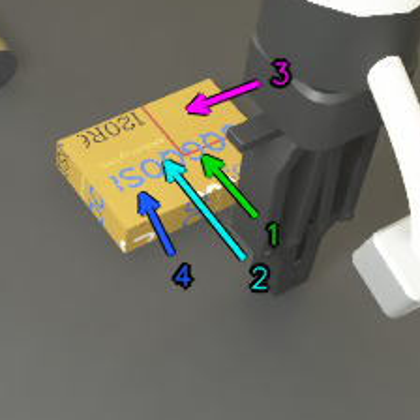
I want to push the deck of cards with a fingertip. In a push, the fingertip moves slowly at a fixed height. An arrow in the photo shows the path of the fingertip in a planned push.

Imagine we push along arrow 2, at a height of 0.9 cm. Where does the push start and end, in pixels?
From (242, 257) to (167, 163)

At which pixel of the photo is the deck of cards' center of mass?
(168, 162)

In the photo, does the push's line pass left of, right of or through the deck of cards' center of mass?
Through it

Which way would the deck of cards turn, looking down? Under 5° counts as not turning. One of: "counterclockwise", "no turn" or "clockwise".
no turn
